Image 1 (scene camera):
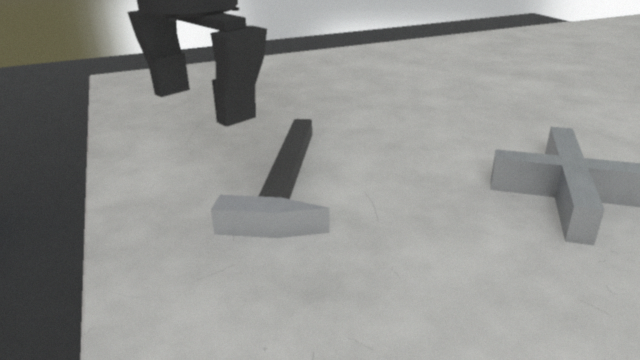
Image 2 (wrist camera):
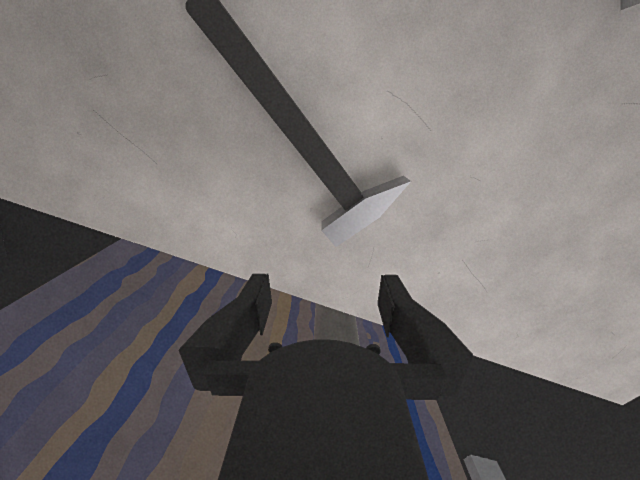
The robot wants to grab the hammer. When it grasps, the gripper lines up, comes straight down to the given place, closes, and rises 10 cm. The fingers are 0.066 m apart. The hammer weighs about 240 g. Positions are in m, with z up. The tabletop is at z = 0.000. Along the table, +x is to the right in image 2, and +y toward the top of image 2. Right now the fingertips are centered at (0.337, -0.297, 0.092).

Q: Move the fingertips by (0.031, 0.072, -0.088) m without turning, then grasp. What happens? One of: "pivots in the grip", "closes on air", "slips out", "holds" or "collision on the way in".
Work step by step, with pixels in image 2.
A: Open fingertips: (323, 147) and (406, 147)
Their height above the table: 0.003 m
Way in: a finger hits the hammer at (322, 141).
Answer: collision on the way in
